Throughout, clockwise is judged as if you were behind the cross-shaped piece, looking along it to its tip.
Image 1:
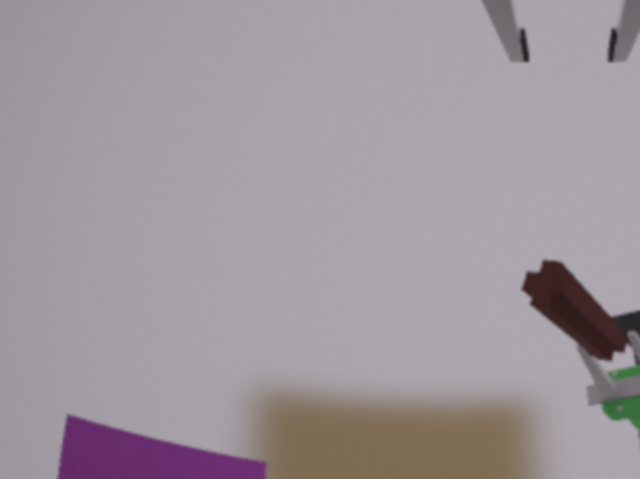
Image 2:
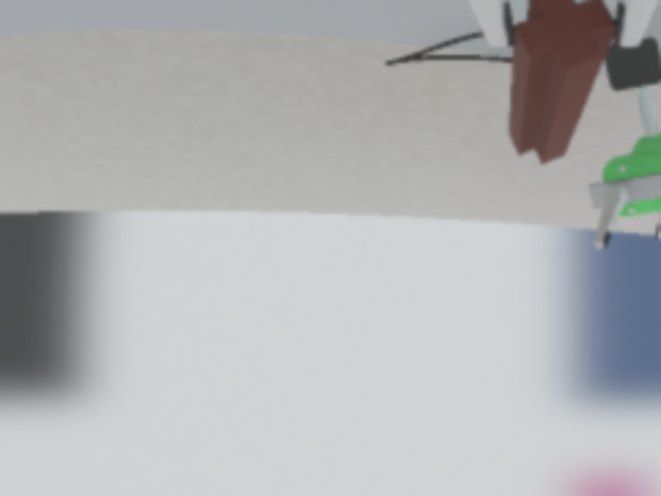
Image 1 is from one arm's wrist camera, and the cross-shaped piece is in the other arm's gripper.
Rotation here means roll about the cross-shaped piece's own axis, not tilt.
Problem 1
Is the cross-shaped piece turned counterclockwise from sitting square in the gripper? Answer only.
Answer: yes
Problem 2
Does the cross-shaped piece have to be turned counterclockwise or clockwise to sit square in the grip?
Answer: clockwise
